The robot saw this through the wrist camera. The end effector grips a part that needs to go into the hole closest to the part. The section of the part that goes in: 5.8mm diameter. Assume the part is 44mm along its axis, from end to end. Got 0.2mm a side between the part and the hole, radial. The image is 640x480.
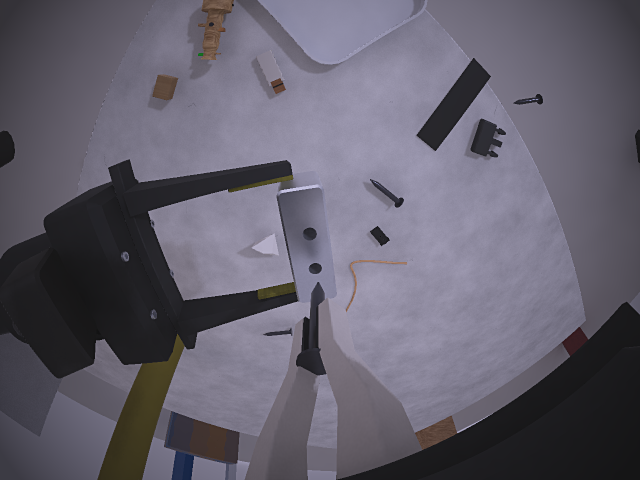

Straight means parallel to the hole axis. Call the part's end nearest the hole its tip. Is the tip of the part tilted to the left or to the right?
The tip is tilted to the right.
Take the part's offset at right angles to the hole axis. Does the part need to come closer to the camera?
Yes.
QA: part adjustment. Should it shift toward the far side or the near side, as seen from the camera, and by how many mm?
Near side, 1 mm
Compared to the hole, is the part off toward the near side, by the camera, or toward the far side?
Toward the far side, 1 mm.
